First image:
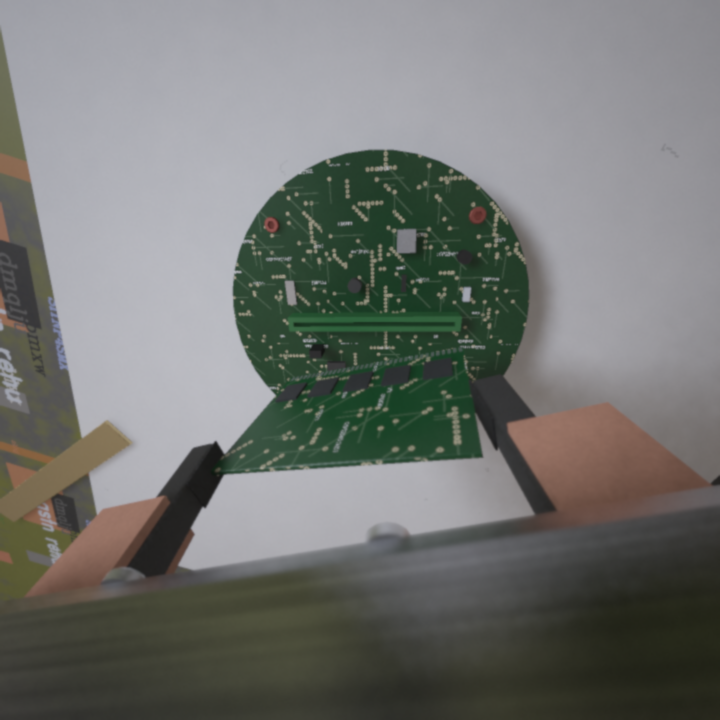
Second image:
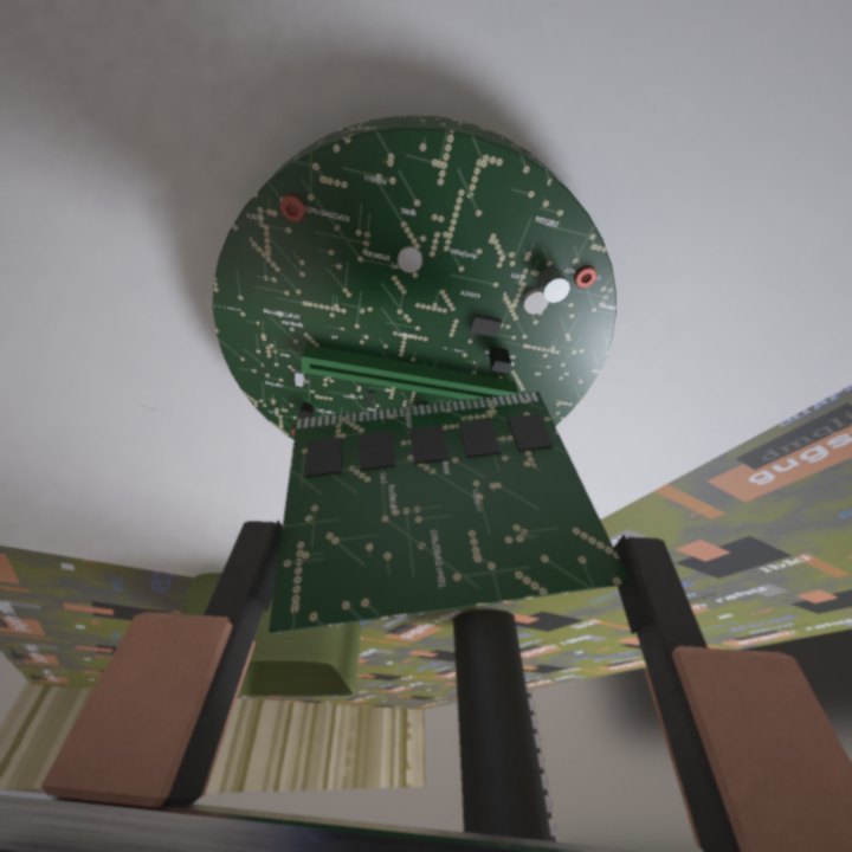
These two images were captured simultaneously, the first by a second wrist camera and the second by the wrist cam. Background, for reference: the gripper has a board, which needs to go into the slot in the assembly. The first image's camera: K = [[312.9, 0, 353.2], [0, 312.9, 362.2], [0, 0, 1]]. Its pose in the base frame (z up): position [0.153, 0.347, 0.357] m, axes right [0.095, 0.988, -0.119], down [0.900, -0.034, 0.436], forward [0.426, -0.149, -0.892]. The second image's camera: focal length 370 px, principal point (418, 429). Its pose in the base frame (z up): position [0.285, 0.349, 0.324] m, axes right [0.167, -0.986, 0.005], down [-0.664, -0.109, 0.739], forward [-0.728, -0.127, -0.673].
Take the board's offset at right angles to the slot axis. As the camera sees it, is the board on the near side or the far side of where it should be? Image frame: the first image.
the far side
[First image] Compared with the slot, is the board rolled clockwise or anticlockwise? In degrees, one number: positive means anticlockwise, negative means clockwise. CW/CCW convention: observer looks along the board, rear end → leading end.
15
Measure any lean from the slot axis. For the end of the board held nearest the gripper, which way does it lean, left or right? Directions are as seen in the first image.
left
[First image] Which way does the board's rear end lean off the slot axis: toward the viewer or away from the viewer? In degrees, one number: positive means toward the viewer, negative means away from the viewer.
-1
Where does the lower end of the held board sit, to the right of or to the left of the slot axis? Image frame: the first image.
Right
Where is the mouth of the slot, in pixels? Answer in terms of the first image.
(371, 324)
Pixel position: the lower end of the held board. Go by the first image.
(369, 365)
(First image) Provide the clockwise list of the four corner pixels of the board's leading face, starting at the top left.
(294, 376), (458, 347), (459, 351), (295, 380)
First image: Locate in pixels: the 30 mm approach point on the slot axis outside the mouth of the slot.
(366, 350)
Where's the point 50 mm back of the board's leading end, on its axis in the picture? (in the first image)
(333, 447)
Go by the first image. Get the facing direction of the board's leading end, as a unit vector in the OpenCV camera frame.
[0.23, -0.43, 0.87]
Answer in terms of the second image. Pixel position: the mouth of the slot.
(413, 383)
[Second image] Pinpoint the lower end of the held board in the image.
(419, 406)
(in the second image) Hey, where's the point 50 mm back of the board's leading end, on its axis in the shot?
(447, 573)
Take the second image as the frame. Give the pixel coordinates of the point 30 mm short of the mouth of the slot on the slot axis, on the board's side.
(413, 447)
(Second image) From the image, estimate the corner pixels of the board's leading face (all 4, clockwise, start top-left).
(301, 417), (533, 391), (532, 395), (302, 421)
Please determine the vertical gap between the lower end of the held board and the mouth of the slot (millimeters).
22 mm
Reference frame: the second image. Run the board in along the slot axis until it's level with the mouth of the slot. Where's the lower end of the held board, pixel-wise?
(419, 361)
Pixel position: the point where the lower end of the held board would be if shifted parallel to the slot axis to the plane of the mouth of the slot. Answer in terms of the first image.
(372, 344)
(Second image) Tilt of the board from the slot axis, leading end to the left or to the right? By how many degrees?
Left, 7°
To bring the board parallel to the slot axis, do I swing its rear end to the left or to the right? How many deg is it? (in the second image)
Left, 7°
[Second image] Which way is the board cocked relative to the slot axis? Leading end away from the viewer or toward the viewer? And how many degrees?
Toward, 1°
